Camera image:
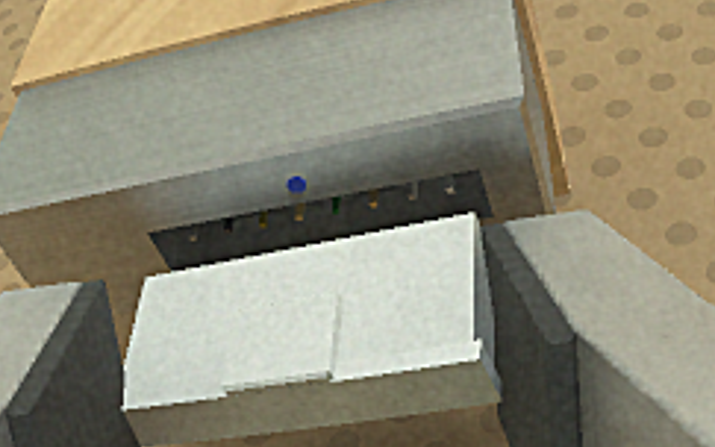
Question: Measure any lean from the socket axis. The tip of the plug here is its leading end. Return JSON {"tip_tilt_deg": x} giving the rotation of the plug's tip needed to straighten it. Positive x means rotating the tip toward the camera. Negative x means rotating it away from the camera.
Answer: {"tip_tilt_deg": -3}

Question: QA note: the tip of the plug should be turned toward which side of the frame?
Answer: Left

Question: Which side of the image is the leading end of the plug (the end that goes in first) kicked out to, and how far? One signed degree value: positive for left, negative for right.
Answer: -2°

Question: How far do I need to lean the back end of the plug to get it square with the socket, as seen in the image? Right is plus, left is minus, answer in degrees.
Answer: 2°

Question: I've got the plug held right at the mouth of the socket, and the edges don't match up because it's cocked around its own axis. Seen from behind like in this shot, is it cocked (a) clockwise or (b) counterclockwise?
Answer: b

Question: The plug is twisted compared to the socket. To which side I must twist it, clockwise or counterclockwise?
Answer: Clockwise

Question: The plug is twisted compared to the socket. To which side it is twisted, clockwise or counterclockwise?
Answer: Counterclockwise

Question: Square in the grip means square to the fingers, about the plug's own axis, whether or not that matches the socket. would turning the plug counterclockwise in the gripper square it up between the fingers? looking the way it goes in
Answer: no

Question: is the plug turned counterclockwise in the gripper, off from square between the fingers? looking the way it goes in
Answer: yes

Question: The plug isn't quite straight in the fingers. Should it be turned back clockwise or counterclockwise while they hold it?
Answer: It should be turned back clockwise, 17 degrees.
